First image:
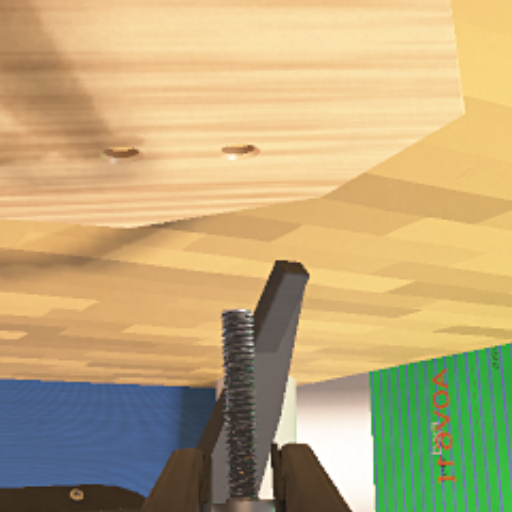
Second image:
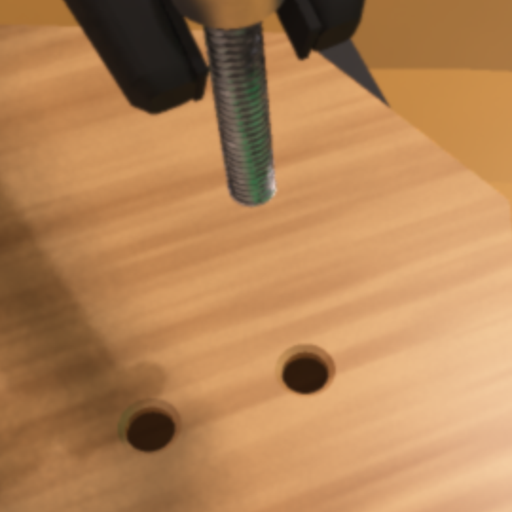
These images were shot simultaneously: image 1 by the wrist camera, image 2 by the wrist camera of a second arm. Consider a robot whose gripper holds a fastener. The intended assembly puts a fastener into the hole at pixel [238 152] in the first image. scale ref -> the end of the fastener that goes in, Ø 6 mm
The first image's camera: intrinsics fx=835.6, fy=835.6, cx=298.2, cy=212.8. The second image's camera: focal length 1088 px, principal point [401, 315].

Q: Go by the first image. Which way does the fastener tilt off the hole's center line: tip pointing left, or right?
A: right

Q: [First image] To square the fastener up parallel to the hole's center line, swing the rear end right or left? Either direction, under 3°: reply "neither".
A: neither

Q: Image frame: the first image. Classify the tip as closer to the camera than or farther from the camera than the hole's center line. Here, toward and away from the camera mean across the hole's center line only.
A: closer

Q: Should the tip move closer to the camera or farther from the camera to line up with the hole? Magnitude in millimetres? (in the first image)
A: farther, 9.2 mm

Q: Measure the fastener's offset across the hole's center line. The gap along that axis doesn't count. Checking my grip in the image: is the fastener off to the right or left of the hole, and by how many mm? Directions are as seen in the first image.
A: Left, 2.6 mm

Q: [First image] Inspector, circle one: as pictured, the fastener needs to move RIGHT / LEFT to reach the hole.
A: Right
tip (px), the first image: [236, 310]
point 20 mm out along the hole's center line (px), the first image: [245, 246]
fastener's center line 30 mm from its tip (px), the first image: [242, 483]
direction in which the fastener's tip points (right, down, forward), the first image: [-0.05, -0.95, 0.30]
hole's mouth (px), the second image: [305, 370]
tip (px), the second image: [252, 188]
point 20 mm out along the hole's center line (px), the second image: [306, 298]
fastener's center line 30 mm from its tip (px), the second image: [230, 6]
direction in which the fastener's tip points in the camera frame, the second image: [-0.05, 0.49, 0.87]
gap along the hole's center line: 34.4 mm
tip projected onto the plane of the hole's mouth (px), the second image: [260, 329]
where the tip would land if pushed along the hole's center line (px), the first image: [224, 135]
